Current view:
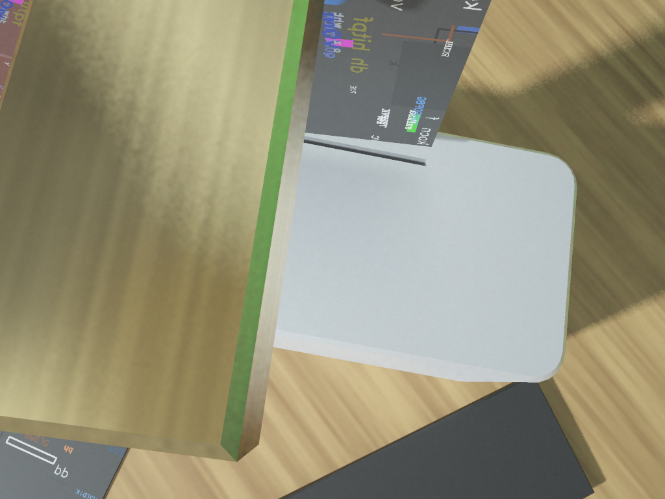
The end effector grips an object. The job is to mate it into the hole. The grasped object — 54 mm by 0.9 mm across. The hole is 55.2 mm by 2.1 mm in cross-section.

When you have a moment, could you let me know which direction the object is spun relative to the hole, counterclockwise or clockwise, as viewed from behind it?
Counterclockwise

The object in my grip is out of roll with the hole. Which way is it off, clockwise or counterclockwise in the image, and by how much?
Counterclockwise, by 3°.

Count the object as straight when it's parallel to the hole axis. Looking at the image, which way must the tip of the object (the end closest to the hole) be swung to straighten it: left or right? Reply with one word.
left

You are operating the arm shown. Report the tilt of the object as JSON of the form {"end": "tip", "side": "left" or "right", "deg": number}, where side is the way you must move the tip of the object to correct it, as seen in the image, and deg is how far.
{"end": "tip", "side": "left", "deg": 4}
